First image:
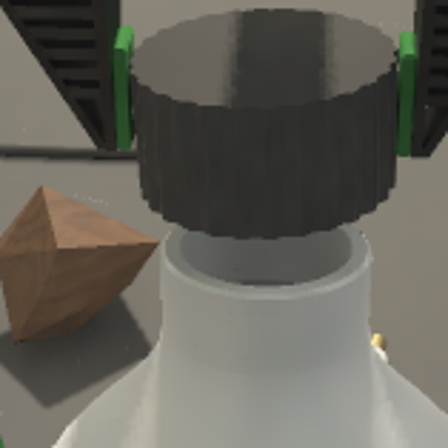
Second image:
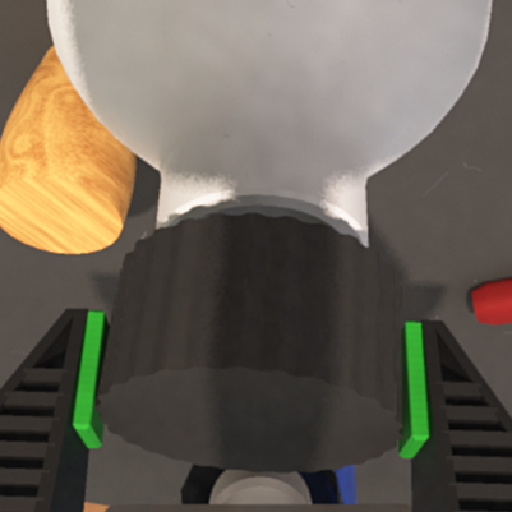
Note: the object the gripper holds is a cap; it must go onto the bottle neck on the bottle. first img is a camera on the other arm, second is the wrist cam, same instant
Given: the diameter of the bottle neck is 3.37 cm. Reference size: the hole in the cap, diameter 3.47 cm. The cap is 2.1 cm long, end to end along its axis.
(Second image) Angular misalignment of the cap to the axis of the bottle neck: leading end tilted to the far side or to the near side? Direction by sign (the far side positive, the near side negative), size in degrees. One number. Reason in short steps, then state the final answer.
If it were straight, the cap would be seen about 59° from end-on
It's seen about 61° from end-on
Its back end leans 61 - 59 = 2° to the far side, so its leading end points to the near side
Answer: -2
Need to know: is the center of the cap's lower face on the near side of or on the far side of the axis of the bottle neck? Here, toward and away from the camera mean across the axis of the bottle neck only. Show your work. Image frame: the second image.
The second image: leading end at [260, 292], bottle neck at [261, 258]
The first image: leading end at [267, 179], bottle neck at [266, 245]
Let g be the gap along the axis, d the offset away from the second image's camera, and s the offset to the right in the second image
s ≈ 0.0 mm
In the second image it looks 5.0 mm out along the axis: 0.84 g + 0.55 d = 5.0
In the first image it looks 10.5 mm out along the axis: 0.9 g - 0.45 d - 0.01 s = 10.5
Solving: g = 9.2 mm, d = -4.9 mm
Answer: near side
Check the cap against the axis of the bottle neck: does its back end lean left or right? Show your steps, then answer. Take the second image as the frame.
Leading end at [260, 292]
20 mm back along its center line: [248, 423]
If it were straight, that would be at [256, 421]
The difference has a component of 7.2 px left
At about 7.5 px/mm, that's 7.2 / 7.5 = 1.0 mm
Its back end leans asin(1.0 / 20) = 3° that way, so its leading end points right
Answer: left
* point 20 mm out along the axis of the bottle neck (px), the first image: [267, 127]
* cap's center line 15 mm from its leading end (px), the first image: [264, 90]
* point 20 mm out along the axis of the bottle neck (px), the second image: [257, 374]
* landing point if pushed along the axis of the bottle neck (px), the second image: [261, 240]
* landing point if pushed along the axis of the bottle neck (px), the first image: [267, 232]
